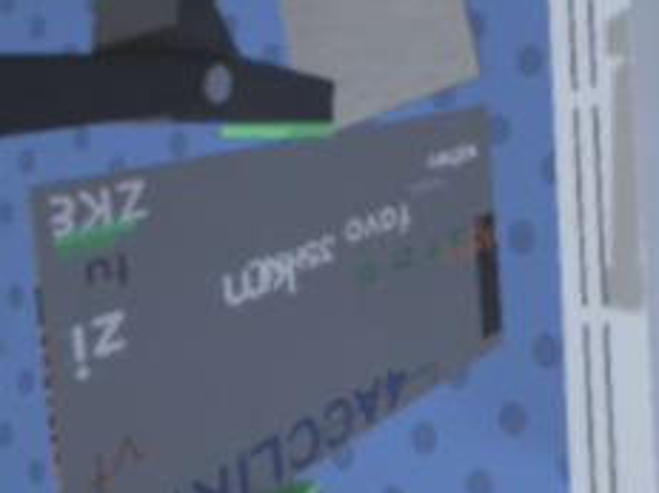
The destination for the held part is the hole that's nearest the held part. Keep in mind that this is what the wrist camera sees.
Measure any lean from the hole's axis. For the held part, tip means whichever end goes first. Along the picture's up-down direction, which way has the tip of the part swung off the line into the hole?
Upward
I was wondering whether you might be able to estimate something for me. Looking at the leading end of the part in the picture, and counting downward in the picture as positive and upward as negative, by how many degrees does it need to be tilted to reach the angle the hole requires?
+8°
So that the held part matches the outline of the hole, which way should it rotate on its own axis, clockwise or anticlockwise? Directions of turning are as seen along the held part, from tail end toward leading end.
anticlockwise
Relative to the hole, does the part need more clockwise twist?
No.
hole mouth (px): (599, 204)
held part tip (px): (494, 224)
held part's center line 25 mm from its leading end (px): (413, 258)
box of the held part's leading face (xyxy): [485, 110, 504, 337]
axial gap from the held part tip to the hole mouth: 45 mm
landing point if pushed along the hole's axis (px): (599, 204)
